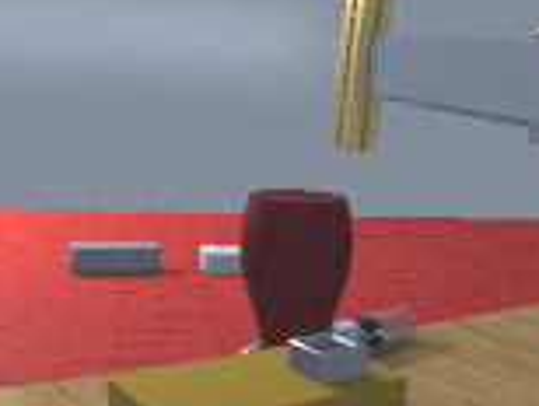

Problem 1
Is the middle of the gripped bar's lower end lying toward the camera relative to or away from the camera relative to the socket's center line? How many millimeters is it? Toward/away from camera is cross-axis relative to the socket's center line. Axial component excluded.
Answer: Hard to tell from this view: somewhere between 7 mm toward and 8 mm away. A closer look or another angle would help.
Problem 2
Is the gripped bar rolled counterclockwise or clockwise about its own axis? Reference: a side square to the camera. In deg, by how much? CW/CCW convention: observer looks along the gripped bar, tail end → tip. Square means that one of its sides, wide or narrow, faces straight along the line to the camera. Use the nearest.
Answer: Unclear from this view: somewhere between 4° counterclockwise and 54° counterclockwise. A closer look or another angle would help.
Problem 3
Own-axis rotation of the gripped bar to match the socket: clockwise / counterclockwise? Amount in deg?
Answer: Unclear from this view: probably between 33° clockwise and 16° counterclockwise. A closer look or another angle would help.
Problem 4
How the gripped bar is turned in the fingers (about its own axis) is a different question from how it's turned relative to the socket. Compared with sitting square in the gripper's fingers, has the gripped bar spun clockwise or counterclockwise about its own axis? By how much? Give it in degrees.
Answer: Can't tell exactly from this view: somewhere between 37° clockwise and 12° counterclockwise. I'd look again from closer, or from another side.
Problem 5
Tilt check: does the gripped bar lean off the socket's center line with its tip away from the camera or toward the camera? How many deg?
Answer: Away, 6°
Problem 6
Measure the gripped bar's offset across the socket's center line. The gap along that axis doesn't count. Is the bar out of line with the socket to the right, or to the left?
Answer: right
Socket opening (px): [329, 342]
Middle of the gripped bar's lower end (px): [352, 148]
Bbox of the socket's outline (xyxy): [303, 335, 354, 350]
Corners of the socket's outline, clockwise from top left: [303, 340], [332, 335], [354, 344], [325, 350]
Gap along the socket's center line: 62 mm
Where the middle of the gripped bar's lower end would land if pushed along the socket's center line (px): [342, 347]
